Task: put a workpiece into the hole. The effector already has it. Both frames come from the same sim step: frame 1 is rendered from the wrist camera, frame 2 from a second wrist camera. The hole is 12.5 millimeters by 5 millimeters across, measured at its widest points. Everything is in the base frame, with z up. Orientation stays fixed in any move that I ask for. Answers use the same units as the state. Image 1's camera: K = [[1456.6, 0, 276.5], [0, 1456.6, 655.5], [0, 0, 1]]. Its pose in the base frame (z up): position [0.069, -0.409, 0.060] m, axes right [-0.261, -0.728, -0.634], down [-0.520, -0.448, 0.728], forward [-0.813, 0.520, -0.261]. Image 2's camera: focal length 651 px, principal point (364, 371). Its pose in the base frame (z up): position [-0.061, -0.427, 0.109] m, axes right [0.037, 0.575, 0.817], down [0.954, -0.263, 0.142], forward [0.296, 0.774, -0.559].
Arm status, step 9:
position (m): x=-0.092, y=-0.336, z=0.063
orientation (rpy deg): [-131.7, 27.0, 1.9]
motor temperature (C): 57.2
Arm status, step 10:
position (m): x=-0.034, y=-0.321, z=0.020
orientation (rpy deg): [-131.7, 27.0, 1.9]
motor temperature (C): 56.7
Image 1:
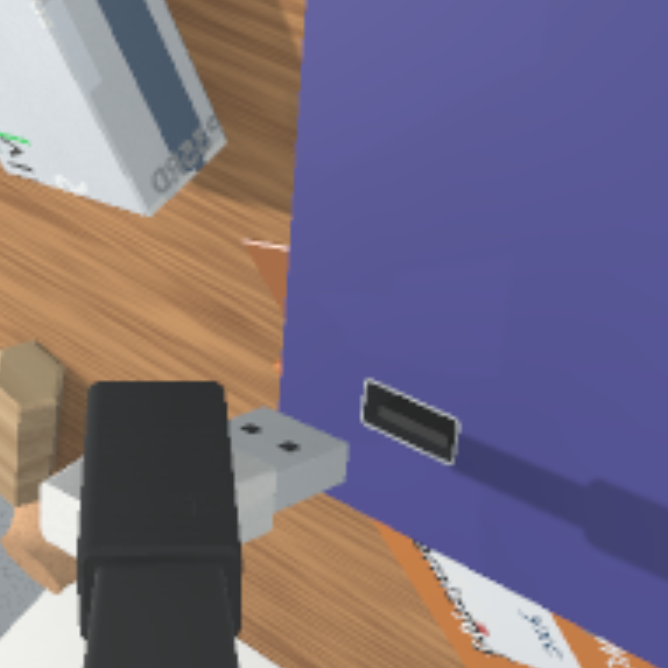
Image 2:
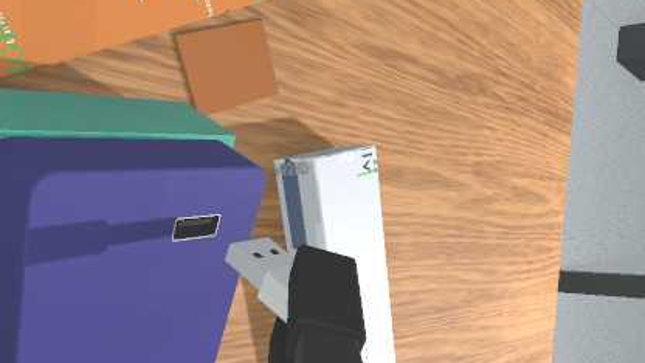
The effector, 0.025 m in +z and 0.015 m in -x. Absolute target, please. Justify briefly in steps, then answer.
Now at x=-0.034, y=-0.321, z=0.020
Move by x=-0.015, y=0.000, z=0.025
x: -0.034 - 0.015 = -0.049
y: -0.321 + 0.000 = -0.321
z: 0.020 + 0.025 = 0.045
So: x=-0.049, y=-0.321, z=0.045

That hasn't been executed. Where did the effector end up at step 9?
x=-0.092, y=-0.336, z=0.063

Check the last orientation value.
[-131.7, 27.0, 1.9]
